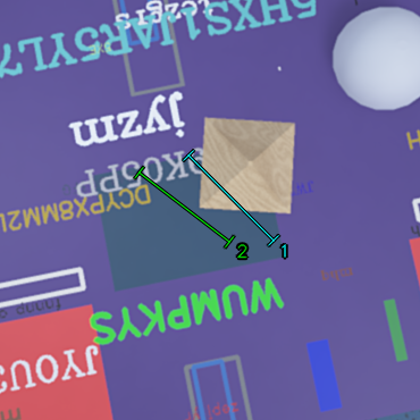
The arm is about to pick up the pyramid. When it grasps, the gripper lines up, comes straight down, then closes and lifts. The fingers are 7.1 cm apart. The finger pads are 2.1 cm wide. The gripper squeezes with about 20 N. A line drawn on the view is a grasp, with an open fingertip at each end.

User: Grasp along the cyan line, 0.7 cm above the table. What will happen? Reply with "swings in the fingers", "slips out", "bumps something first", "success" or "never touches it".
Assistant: slips out
